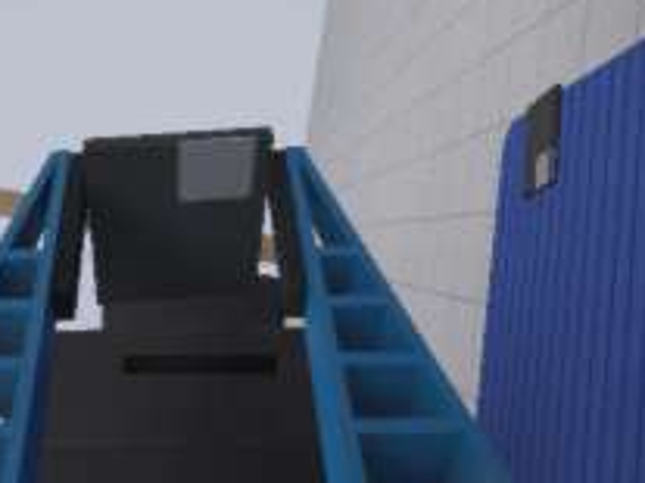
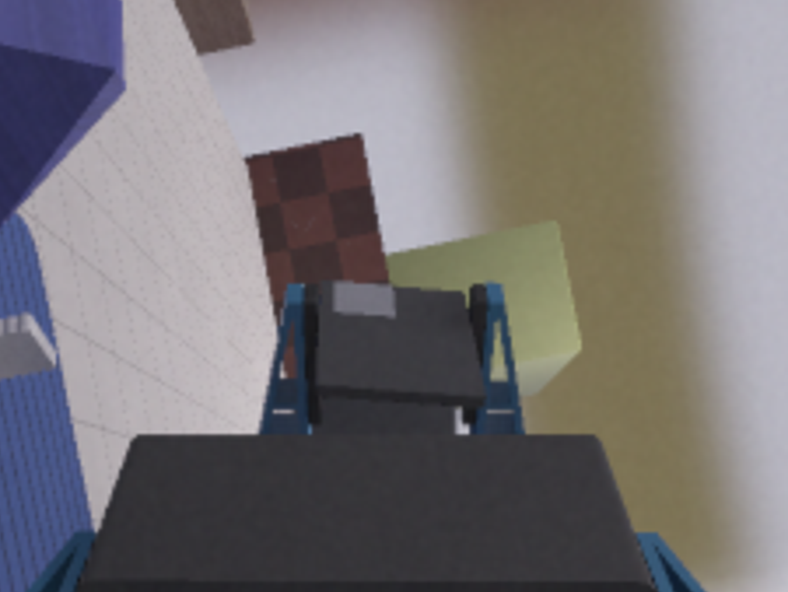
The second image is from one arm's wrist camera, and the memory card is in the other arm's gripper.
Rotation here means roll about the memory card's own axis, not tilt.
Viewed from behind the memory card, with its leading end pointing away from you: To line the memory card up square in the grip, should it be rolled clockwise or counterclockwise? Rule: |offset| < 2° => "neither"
Clockwise
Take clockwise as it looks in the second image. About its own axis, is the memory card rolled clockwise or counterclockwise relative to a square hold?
Clockwise
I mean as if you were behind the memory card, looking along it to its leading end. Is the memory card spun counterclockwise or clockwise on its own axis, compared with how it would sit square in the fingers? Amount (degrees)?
Counterclockwise, 6°
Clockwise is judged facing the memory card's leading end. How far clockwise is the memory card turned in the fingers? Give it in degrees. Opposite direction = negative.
+6
